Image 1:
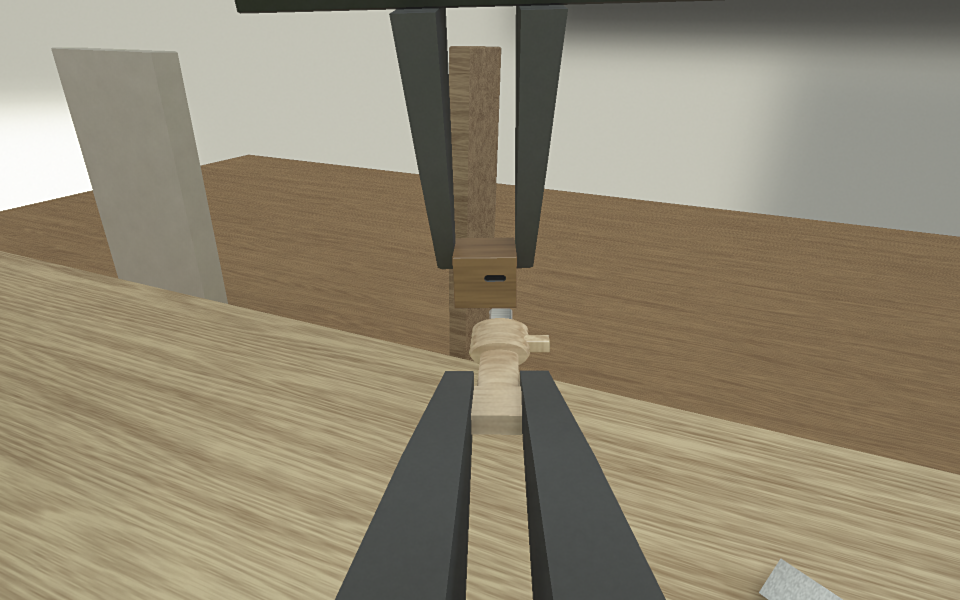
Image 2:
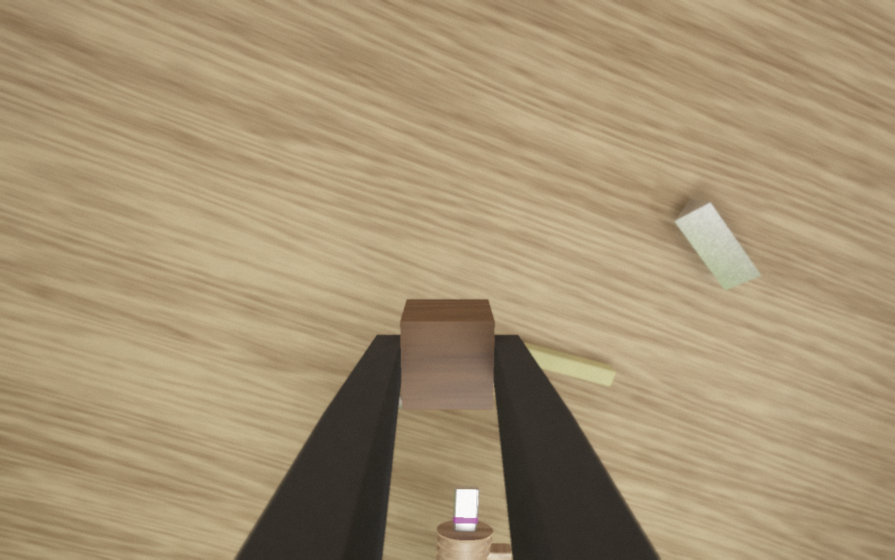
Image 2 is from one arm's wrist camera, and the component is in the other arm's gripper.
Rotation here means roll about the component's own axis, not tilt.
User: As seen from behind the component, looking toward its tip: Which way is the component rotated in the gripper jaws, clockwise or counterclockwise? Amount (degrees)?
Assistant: 0°
